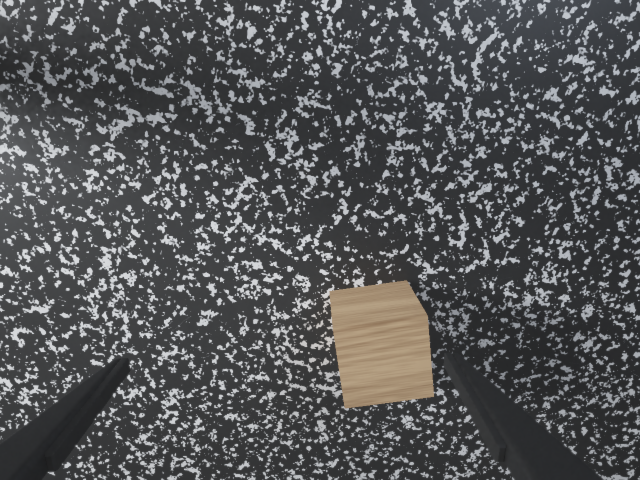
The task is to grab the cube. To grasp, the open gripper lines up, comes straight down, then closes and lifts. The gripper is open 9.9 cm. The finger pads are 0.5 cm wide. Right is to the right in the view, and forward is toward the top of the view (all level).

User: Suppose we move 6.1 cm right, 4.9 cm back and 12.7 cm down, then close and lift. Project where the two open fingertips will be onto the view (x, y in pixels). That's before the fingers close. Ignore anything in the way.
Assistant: [318, 320] and [471, 317]

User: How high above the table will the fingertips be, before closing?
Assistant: 1.5 cm

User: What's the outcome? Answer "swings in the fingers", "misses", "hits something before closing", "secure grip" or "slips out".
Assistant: secure grip

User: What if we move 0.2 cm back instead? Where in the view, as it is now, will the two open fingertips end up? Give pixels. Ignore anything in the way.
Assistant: [131, 370] and [443, 364]

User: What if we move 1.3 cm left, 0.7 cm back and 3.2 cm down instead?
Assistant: [134, 332] and [385, 328]

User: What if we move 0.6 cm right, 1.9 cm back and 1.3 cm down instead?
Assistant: [169, 391] and [445, 386]

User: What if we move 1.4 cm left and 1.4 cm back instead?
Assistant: [90, 401] and [396, 396]

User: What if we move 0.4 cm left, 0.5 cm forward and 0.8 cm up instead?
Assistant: [101, 364] and [437, 358]

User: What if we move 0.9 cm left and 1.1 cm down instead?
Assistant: [116, 346] and [408, 342]

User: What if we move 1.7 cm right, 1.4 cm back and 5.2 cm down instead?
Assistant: [221, 325] and [442, 322]
